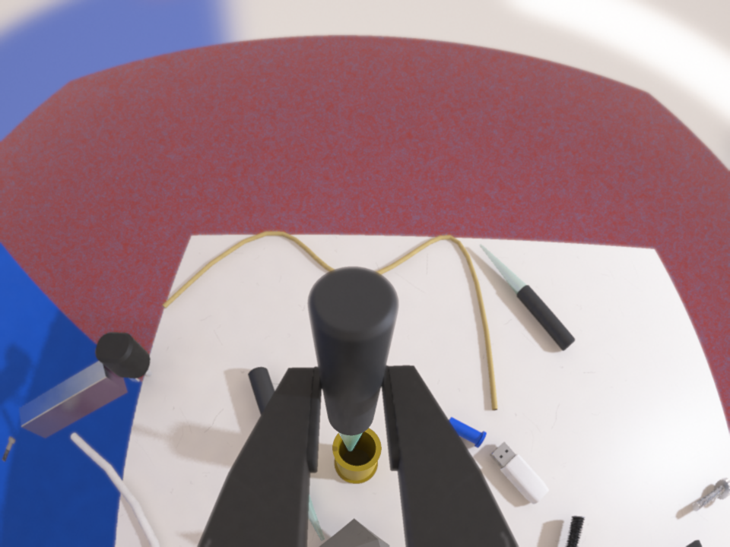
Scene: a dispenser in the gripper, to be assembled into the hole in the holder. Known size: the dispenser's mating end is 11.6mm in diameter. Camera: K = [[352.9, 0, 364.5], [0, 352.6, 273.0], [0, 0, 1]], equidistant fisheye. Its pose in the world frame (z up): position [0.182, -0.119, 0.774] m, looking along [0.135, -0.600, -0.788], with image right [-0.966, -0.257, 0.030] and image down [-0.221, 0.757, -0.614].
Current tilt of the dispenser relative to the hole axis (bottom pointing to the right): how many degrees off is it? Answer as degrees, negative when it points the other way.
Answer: -1
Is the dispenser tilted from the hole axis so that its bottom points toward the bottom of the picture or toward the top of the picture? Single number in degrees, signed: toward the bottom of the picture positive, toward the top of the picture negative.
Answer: 2
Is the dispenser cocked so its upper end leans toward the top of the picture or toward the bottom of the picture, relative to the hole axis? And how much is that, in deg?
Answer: 2° up
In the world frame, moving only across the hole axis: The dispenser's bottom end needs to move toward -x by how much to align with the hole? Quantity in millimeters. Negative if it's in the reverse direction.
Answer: 2.6
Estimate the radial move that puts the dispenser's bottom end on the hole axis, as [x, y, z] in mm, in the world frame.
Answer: [-2.6, -1.7, 0.0]
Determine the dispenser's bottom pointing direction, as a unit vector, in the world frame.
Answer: [0.00, 0.03, -1.00]
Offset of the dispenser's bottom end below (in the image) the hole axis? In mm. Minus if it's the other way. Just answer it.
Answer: 1.0
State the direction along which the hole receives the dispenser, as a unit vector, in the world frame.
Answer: [0.00, 0.00, -1.00]
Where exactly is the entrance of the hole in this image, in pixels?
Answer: [356, 447]
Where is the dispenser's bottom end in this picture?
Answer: [350, 448]
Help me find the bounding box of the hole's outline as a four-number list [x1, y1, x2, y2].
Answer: [338, 430, 375, 465]
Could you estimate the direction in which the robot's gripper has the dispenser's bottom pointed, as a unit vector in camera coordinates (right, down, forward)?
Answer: [-0.04, 0.63, 0.77]
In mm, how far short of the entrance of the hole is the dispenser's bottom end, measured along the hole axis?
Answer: Hard to tell from nearly end-on: roughly 0 to 12 mm. A side view would settle it.
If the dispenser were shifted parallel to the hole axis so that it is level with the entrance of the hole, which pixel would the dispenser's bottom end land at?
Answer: [350, 449]
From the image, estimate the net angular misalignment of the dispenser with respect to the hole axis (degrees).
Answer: 2
